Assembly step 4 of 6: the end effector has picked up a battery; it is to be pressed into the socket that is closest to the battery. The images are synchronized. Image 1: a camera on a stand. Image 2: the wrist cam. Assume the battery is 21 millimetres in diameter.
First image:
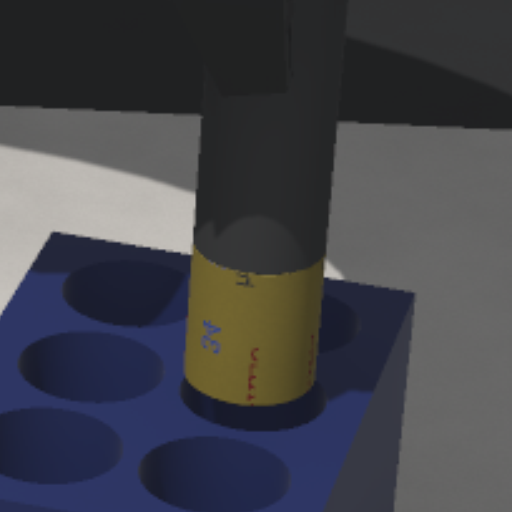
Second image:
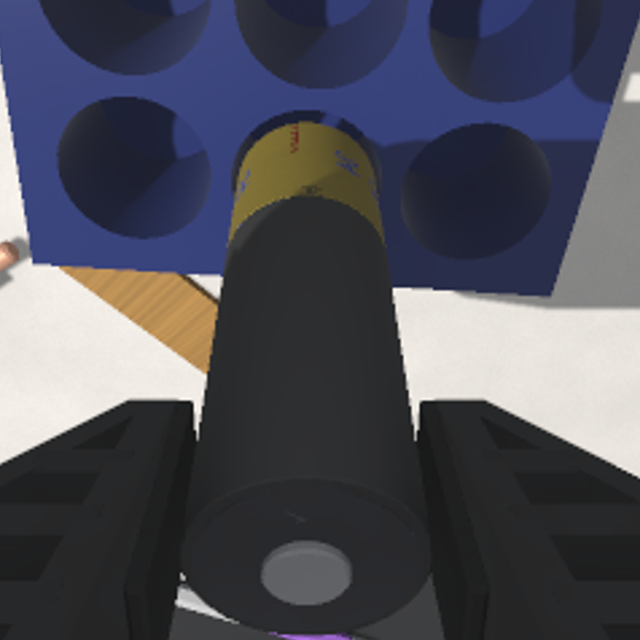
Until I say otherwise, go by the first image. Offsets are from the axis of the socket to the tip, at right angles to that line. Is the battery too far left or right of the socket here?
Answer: left
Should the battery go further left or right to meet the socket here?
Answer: right
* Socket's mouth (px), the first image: x=253, y=394
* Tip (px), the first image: x=249, y=375
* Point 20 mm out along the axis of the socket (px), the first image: x=262, y=283
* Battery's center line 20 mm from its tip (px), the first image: x=258, y=263
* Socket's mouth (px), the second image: x=306, y=183
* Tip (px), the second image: x=306, y=188
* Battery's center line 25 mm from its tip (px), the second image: x=306, y=275
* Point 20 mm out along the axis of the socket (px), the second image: x=306, y=248
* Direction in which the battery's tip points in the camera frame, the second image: [0.00, -0.61, 0.79]
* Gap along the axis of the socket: 3.4 mm
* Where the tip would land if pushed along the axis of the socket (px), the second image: x=306, y=178
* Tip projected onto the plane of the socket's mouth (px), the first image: x=247, y=394
